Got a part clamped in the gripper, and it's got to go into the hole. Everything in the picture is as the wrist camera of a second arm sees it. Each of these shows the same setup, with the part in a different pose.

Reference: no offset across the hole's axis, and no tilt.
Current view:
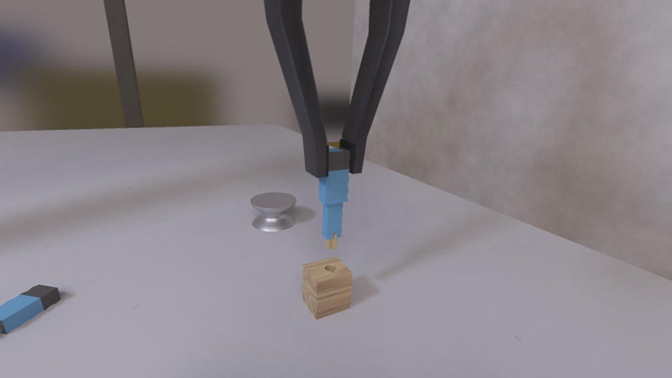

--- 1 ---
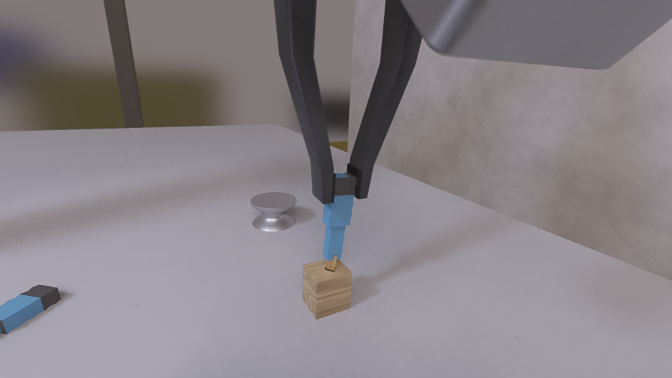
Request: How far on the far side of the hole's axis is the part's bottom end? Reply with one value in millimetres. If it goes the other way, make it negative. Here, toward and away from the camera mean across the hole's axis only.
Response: 0
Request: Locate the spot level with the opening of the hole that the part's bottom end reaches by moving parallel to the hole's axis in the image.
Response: (330, 267)
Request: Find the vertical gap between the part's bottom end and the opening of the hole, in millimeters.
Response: 0 mm

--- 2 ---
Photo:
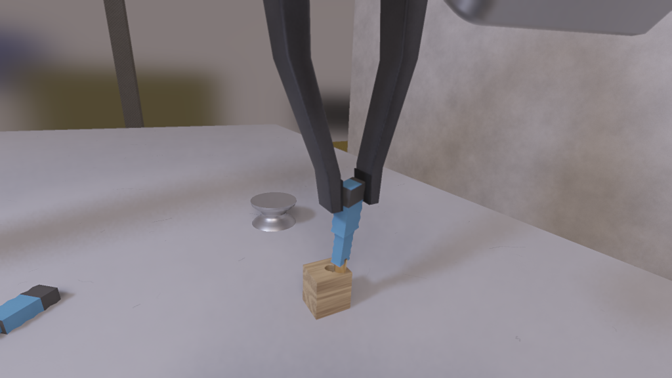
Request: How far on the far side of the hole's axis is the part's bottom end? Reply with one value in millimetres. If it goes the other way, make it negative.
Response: -3
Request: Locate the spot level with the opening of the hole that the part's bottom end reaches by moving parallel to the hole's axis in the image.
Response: (338, 270)
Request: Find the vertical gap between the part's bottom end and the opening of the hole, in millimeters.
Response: 1 mm

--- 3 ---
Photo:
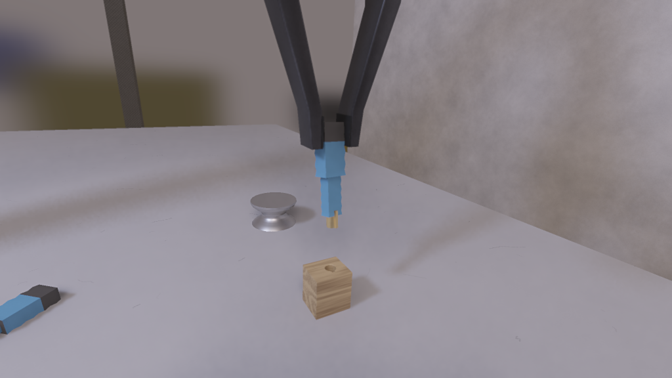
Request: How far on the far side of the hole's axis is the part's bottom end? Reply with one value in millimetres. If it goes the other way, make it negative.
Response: -3
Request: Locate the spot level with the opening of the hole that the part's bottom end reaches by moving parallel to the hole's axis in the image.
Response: (330, 270)
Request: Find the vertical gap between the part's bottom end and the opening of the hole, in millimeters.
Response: 28 mm

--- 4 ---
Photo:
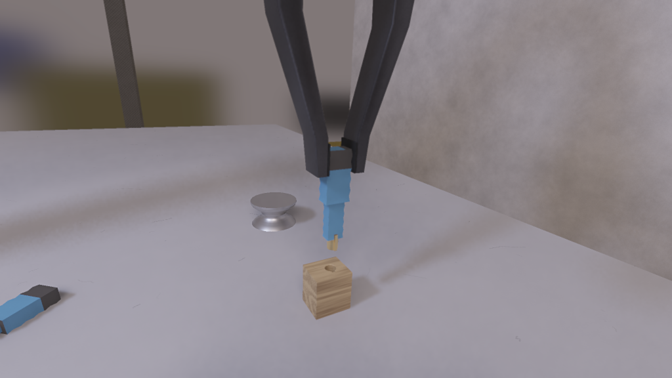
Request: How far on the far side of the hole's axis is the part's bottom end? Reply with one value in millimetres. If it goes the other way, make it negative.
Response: -4
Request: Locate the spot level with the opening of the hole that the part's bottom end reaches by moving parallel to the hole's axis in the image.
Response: (331, 272)
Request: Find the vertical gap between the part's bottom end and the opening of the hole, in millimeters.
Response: 16 mm

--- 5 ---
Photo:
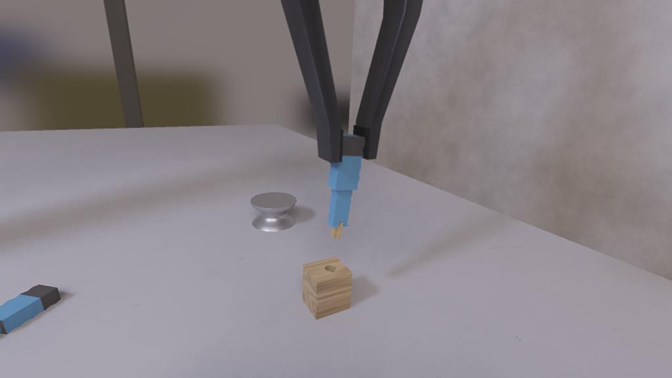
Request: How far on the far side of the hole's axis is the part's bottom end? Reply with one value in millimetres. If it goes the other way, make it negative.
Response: -2
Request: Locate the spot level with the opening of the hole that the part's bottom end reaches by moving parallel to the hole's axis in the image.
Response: (334, 270)
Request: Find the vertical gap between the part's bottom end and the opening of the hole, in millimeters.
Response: 22 mm
